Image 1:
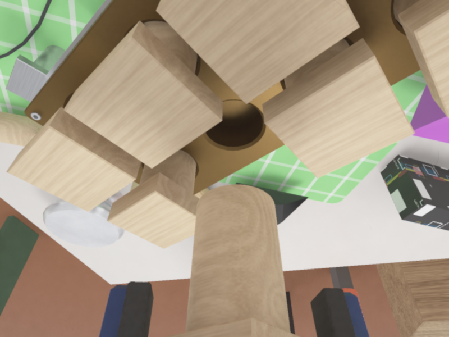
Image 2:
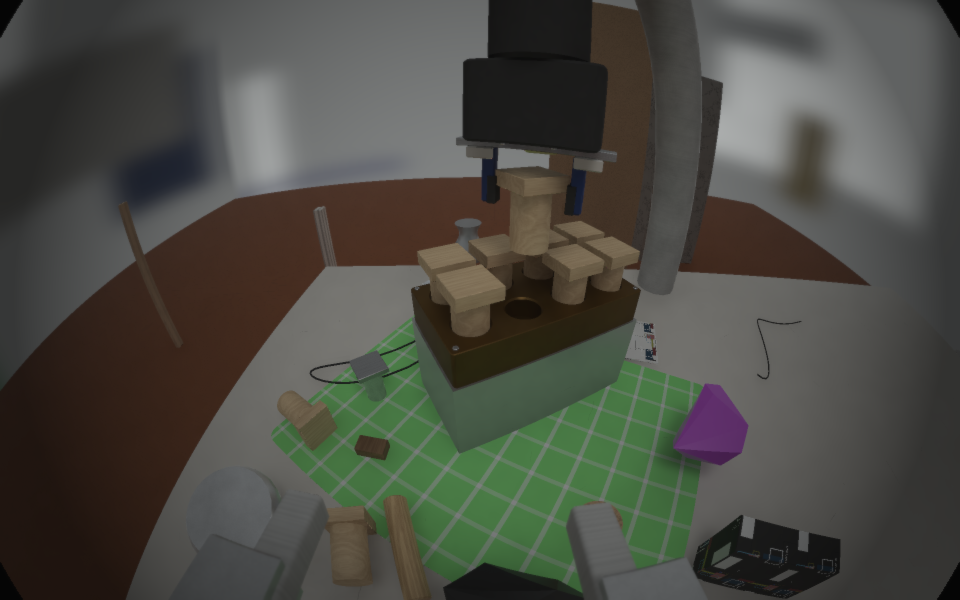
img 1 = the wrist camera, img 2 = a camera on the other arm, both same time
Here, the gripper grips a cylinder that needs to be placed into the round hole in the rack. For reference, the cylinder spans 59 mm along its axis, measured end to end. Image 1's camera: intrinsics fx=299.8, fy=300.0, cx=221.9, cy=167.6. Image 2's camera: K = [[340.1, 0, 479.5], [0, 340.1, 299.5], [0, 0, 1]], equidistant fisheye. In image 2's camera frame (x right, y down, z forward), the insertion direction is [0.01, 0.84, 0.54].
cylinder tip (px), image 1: x=235, y=209
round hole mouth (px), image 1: x=233, y=127
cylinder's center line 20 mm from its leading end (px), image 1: x=236, y=256
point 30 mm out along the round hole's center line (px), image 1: x=233, y=169
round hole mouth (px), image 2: x=523, y=307
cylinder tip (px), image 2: x=528, y=247
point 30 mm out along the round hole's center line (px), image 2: x=525, y=276
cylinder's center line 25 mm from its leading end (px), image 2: x=530, y=216
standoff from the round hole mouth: 55 mm
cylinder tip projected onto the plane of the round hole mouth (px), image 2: x=524, y=305
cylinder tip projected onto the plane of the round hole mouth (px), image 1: x=234, y=121
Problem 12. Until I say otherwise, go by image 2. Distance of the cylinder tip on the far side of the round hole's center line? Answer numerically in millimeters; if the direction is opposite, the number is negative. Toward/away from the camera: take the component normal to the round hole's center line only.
4
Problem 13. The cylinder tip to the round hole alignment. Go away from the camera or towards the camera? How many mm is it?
4 mm towards
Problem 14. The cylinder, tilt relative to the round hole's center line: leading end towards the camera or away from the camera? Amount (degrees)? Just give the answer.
0°
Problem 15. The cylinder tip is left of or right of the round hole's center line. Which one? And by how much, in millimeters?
1 mm right
